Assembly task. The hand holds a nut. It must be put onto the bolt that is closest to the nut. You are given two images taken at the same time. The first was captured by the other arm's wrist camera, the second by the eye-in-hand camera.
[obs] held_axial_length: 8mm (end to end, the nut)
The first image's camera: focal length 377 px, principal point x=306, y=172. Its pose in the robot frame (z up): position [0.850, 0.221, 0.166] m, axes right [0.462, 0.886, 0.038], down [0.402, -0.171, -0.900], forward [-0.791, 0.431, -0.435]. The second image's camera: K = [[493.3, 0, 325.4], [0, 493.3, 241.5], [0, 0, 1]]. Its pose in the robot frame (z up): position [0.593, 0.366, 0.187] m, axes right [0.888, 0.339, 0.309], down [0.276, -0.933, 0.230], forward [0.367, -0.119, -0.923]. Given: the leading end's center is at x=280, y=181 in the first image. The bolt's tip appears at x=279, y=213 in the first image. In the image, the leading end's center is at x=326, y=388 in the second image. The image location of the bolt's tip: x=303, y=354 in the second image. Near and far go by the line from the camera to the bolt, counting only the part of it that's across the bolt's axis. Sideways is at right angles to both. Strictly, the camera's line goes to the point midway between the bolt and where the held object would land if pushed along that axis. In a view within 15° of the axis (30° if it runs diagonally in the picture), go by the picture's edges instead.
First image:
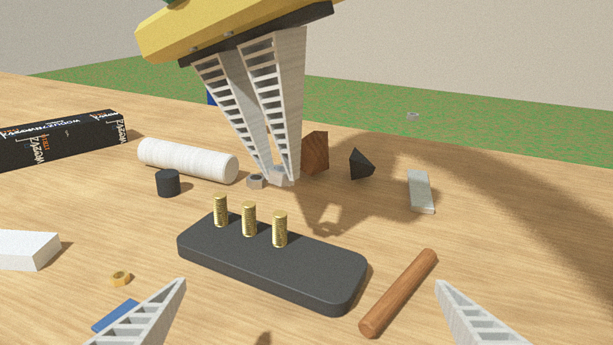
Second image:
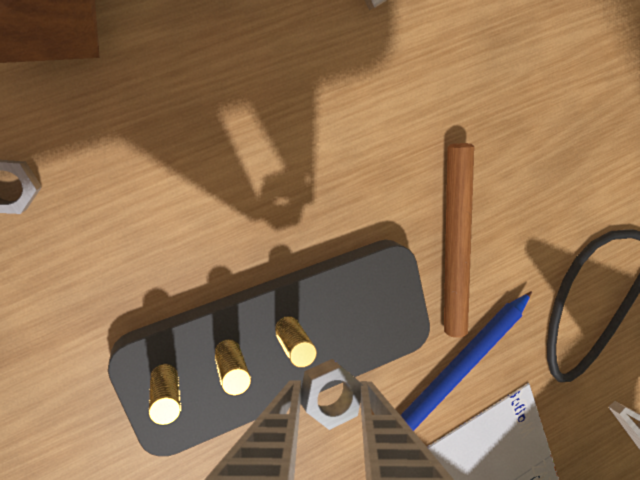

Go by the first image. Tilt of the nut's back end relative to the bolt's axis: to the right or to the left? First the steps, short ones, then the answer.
Leading end at x=280, y=181
10 mm back along its center line: x=283, y=166
If it were straight, that would be at x=281, y=167
The difference has a component of 2.0 px to the right
At about 1.64 px/mm, that's 2.0 / 1.64 = 1.2 mm
Its back end leans asin(1.2 / 10) = 7° that way, so its leading end points to the left
So: right

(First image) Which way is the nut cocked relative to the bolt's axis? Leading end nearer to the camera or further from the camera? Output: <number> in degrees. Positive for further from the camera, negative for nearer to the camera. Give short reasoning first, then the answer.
If it were straight, the nut would be seen about 63° from end-on
It's seen about 69° from end-on
Its back end leans 69 - 63 = 6° further from the camera, so its leading end points nearer to the camera
So: -6

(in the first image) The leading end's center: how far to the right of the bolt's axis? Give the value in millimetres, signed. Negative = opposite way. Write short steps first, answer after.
Leading end at x=280, y=181, bolt at x=279, y=213
Gap along the axis ≈ 23.3 mm
Pushed straight on, it lands at x=280, y=213
Its miss has a component of 0.8 px to the right
Scale that way ≈ 1.55 px/mm
Offset = 0.8 / 1.55 = 0.5 mm
So: +0.5

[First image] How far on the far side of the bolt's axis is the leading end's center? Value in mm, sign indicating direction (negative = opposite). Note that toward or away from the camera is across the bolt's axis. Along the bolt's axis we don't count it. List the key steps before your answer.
The first image: leading end at x=280, y=181, bolt at x=279, y=213
The second image: leading end at x=326, y=388, bolt at x=303, y=354
Let g be the gap along the axis, d the offset away from the first image's camera, and s the offset to the right in the first image
s ≈ 0.5 mm
In the first image it looks 19.5 mm out along the axis: 0.85 g + 0.53 d = 19.5
In the second image it looks 12.1 mm out along the axis: 0.51 g - 0.82 d - 0.26 s = 12.1
Solving: g = 23.2 mm, d = -0.5 mm
So: -0.5
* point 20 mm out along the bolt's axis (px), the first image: x=280, y=186
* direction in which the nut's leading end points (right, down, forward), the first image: [-0.15, 0.93, 0.32]
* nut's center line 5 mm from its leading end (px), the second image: x=331, y=394
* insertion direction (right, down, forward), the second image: [-0.31, -0.23, 0.92]
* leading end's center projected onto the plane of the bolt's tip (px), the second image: x=305, y=354
